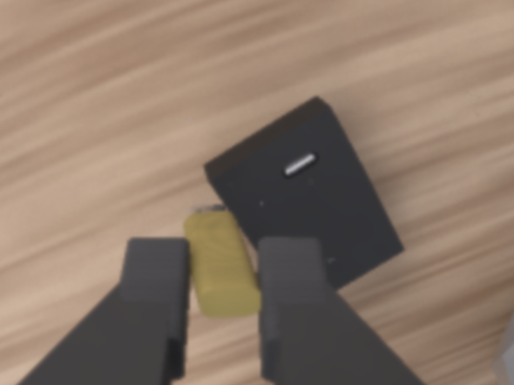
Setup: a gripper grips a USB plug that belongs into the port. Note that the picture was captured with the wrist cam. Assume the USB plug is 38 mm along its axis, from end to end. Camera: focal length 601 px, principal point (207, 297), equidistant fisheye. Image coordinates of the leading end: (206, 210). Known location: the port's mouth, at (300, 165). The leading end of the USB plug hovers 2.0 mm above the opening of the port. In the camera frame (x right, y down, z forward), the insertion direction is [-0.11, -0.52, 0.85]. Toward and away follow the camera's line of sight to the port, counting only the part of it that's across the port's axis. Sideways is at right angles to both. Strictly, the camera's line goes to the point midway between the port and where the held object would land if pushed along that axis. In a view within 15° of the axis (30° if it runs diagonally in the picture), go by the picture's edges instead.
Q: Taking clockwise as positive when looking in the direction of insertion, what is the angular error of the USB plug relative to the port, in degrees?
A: 32°
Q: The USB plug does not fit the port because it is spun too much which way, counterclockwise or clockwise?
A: clockwise
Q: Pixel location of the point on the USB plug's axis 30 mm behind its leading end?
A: (224, 279)
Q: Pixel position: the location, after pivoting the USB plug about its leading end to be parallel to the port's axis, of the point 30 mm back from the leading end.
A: (224, 279)
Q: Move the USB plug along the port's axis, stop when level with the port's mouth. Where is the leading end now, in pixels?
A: (205, 206)
